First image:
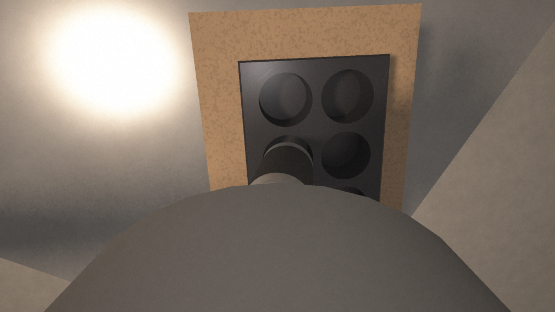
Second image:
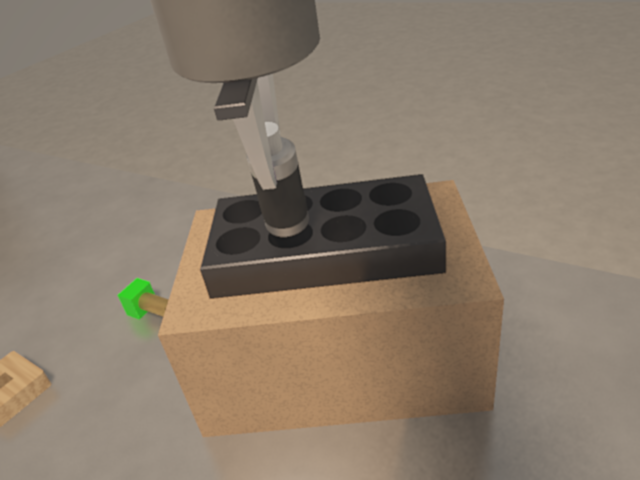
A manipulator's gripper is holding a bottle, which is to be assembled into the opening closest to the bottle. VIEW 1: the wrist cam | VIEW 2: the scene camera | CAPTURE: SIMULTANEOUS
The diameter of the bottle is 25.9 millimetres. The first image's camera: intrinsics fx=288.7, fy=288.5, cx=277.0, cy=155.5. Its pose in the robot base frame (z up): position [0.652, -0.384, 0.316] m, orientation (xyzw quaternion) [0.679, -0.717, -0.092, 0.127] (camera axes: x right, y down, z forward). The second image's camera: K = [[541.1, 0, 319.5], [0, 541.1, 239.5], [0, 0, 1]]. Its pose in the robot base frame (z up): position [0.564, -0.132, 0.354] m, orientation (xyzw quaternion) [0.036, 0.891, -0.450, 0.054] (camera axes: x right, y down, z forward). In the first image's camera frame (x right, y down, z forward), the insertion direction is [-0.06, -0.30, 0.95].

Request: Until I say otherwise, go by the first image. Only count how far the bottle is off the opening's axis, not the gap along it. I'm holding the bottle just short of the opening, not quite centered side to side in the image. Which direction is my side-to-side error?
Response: Leftward.
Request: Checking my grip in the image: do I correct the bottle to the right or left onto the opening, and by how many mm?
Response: Right, 1.0 mm
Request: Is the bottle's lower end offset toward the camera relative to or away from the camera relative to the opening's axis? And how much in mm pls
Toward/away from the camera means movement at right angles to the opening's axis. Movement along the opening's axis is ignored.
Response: Toward, 0.3 mm
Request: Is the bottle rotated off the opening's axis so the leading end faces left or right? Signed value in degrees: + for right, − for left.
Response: 9.6
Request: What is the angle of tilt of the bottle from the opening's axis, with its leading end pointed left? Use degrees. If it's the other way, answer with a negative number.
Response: -9.6
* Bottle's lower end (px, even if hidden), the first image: (287, 165)
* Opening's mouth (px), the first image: (287, 159)
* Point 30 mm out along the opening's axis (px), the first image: (294, 180)
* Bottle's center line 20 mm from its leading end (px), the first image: (284, 180)
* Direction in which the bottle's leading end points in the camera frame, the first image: [0.11, -0.31, 0.94]
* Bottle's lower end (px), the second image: (287, 222)
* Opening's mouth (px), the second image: (290, 234)
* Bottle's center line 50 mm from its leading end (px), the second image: (271, 155)
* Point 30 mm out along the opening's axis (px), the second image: (281, 192)
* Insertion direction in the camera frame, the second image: [0.13, 0.80, 0.59]
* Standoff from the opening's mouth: 9.3 mm
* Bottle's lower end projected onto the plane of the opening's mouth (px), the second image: (290, 235)
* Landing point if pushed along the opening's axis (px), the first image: (286, 159)
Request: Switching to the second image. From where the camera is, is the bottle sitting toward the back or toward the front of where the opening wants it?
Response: front
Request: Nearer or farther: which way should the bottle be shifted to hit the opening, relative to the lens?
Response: Farther
